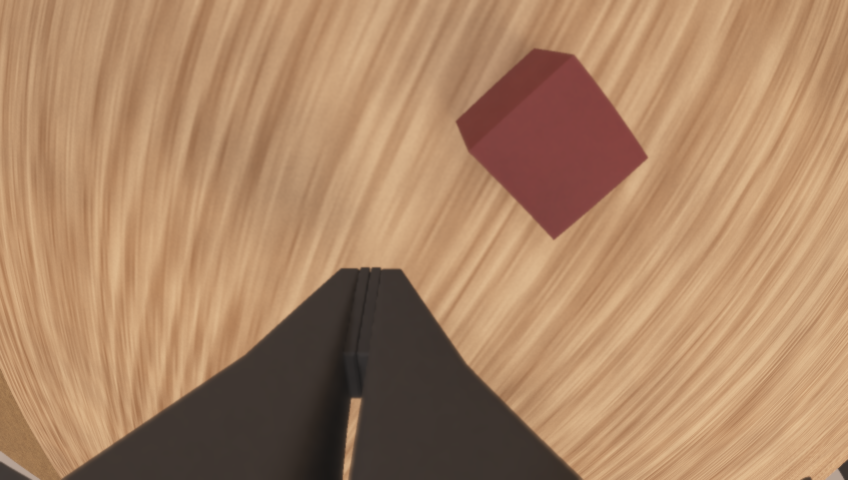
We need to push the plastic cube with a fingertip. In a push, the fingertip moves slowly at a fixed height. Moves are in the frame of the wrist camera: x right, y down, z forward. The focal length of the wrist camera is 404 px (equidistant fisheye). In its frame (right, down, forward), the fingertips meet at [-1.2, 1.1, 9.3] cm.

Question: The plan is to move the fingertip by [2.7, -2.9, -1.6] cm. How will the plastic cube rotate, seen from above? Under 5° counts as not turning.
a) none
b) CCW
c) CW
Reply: c

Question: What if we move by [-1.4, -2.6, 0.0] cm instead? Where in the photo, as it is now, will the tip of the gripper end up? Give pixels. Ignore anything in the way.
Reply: [314, 180]

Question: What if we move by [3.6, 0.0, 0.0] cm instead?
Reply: [523, 288]
